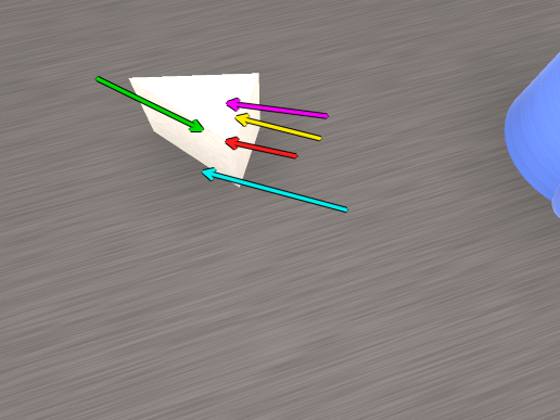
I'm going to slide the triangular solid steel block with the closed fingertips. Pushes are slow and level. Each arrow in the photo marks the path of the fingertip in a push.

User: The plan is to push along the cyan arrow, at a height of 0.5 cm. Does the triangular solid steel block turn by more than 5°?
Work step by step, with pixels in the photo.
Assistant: The push goes from (345, 209) to (204, 172).
In the photo, it goes mostly left.
The center of mass is at (212, 125). Projected to the push's height, it's at (216, 142).
The push's line passes below the center of mass.
Pushing left, below the center of mass, turns it clockwise.
Answer: Yes.
